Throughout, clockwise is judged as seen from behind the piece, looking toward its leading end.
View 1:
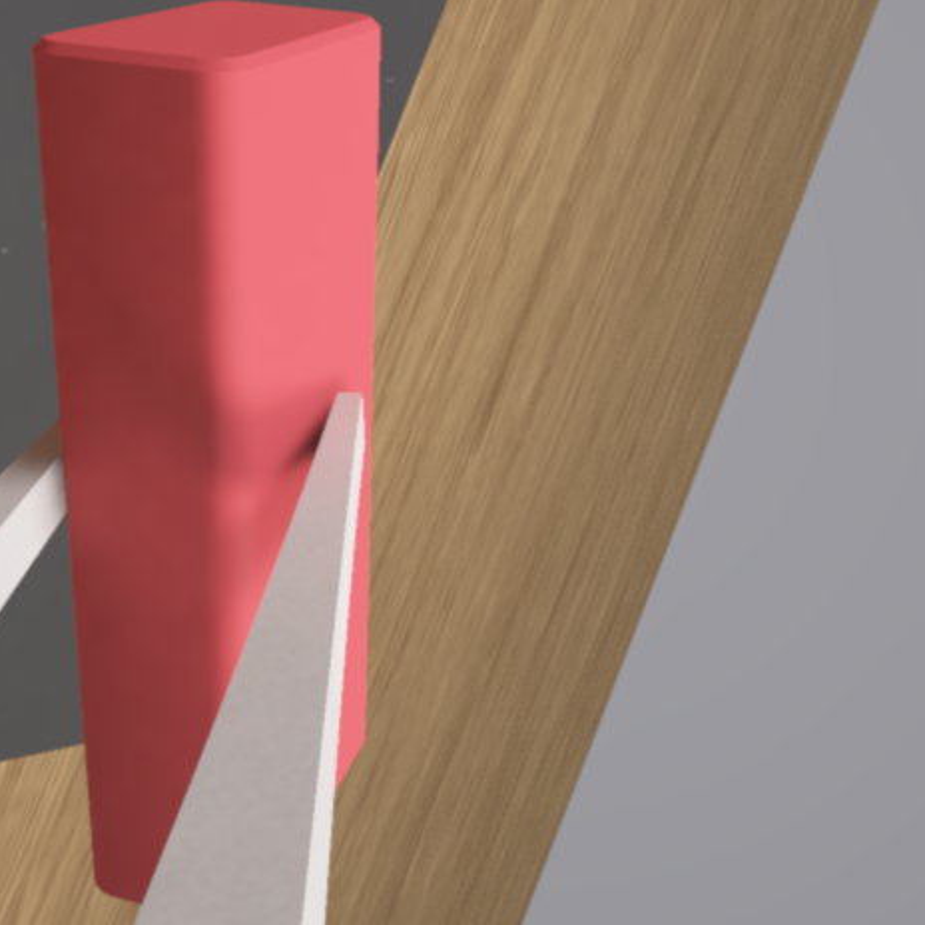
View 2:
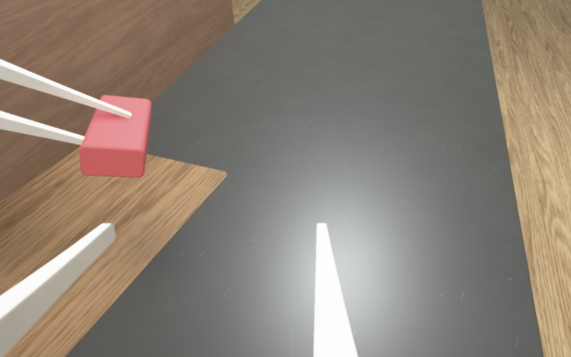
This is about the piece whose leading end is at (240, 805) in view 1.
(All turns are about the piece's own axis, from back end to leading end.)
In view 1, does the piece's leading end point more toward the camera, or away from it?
Away
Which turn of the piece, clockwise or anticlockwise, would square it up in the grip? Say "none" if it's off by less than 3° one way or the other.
Anticlockwise
